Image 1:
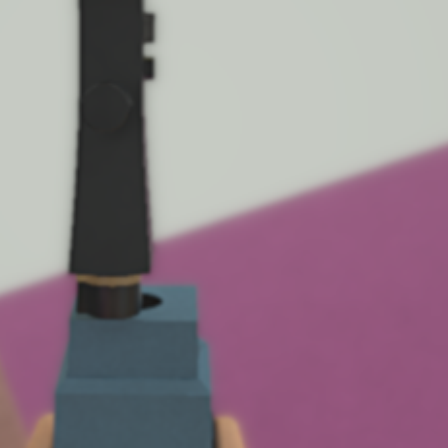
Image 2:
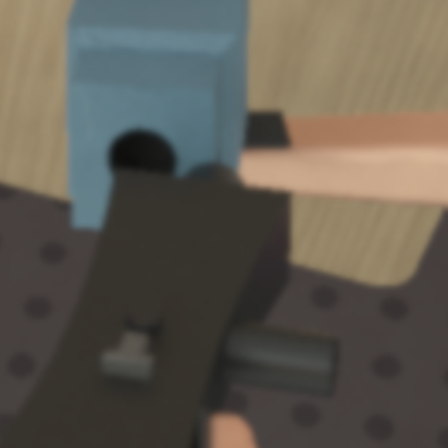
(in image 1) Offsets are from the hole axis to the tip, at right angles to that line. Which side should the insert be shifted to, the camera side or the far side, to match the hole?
The far side, 6.1 mm.

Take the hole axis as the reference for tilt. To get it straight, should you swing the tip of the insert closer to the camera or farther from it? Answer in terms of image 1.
farther

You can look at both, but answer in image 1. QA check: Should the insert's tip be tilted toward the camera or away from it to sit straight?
The tip should be tilted 7° away from the camera.

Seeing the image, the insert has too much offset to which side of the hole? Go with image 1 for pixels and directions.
The left
